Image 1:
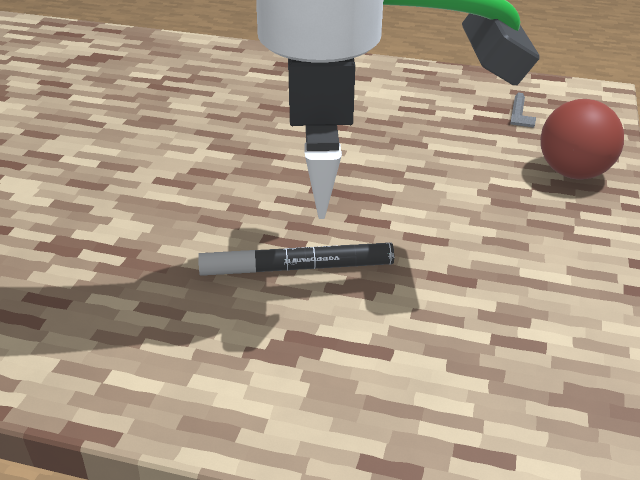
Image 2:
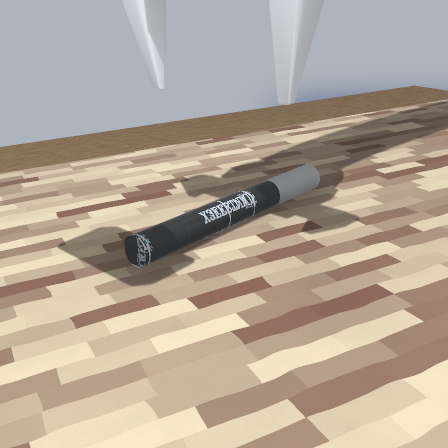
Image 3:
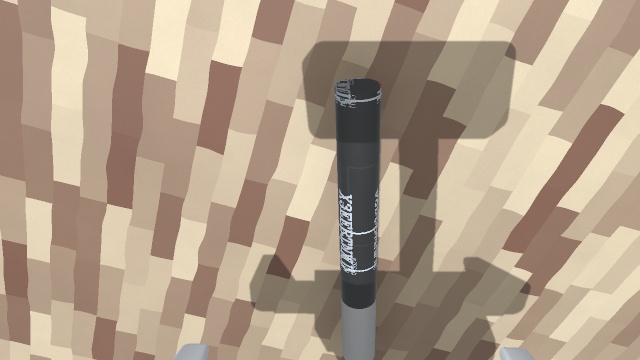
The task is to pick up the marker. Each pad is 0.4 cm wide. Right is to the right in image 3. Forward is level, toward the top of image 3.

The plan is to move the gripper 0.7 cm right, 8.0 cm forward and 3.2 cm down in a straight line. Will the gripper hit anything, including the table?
No
